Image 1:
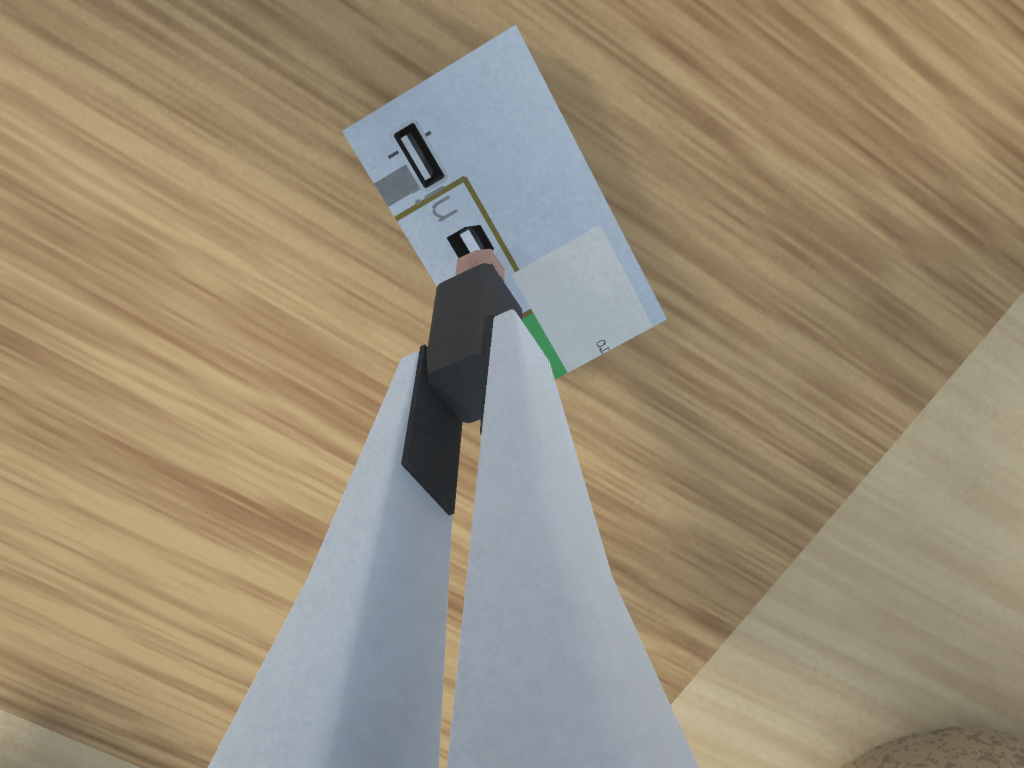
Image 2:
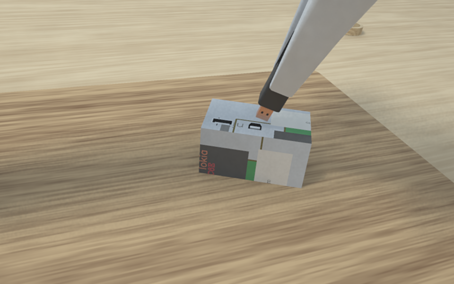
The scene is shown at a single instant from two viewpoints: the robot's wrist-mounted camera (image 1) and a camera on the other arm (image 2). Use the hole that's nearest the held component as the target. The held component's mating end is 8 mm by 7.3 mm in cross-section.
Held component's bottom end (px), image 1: (482, 265)
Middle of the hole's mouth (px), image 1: (471, 245)
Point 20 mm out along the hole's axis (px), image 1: (471, 264)
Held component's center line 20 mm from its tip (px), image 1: (478, 324)
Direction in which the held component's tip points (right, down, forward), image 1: [0.02, -0.66, 0.75]
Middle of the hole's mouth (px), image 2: (255, 126)
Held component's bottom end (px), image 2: (262, 115)
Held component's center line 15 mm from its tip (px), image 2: (271, 99)
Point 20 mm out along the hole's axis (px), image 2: (258, 98)
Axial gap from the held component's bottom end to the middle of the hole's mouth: 8.1 mm
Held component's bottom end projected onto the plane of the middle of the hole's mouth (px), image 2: (260, 126)
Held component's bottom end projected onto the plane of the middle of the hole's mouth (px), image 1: (482, 257)

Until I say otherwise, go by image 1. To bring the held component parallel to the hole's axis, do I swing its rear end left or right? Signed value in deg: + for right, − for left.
3

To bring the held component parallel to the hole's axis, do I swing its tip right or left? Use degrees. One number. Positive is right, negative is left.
-3

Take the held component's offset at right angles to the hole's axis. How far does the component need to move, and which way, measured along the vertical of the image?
2.6 mm toward the top

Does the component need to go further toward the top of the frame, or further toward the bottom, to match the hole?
Further toward the top

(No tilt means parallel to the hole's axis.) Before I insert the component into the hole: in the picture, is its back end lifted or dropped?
Dropped

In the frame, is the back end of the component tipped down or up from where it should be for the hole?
down

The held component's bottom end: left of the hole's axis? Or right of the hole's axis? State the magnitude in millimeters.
Right, 2.2 mm

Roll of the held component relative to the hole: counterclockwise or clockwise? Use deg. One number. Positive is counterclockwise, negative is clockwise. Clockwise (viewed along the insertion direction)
0

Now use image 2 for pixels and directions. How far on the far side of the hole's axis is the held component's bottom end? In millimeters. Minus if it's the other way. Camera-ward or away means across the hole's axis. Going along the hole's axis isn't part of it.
0.6
